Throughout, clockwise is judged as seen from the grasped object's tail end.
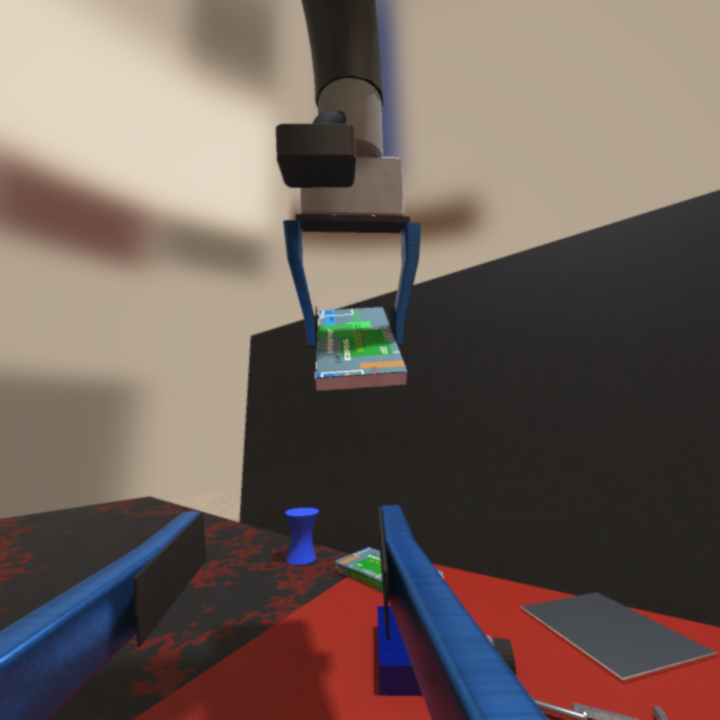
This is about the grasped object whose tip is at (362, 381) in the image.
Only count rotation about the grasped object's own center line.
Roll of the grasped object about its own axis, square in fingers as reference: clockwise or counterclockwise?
Clockwise
